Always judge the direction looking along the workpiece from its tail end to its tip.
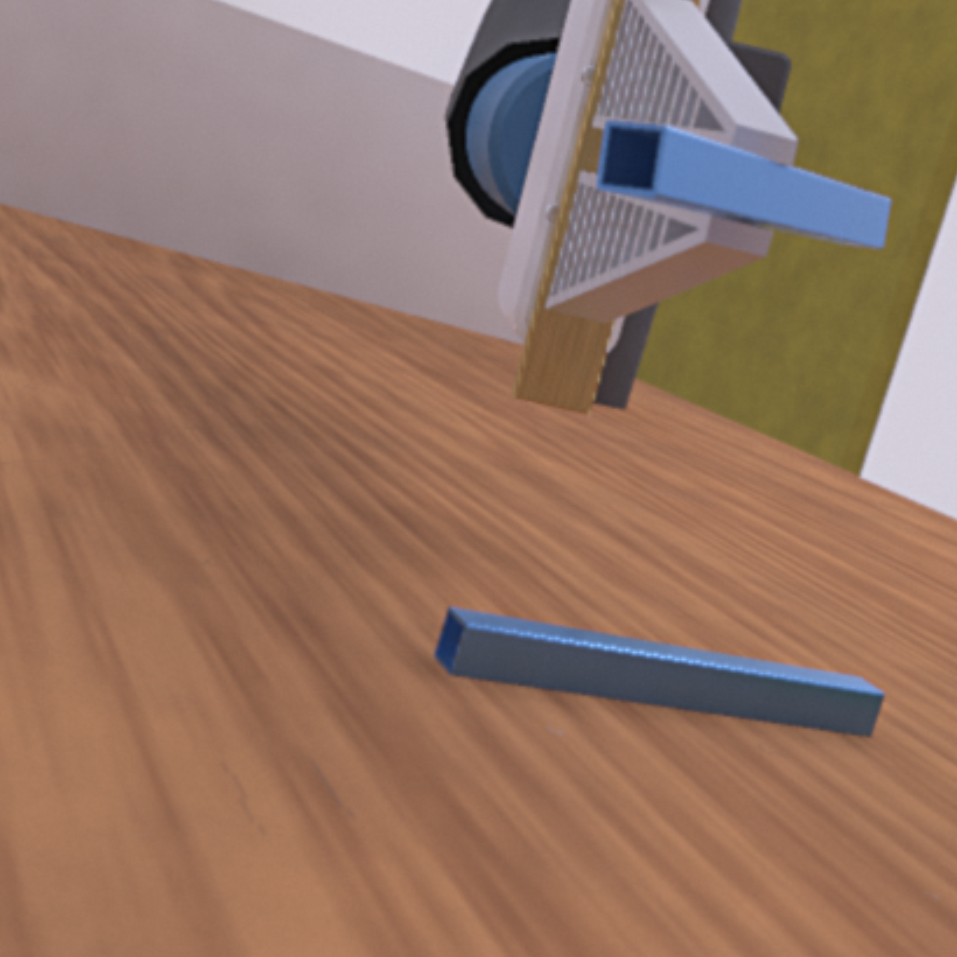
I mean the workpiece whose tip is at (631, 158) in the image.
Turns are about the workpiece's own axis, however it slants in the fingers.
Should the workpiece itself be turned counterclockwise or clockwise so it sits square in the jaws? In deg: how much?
7 deg counterclockwise
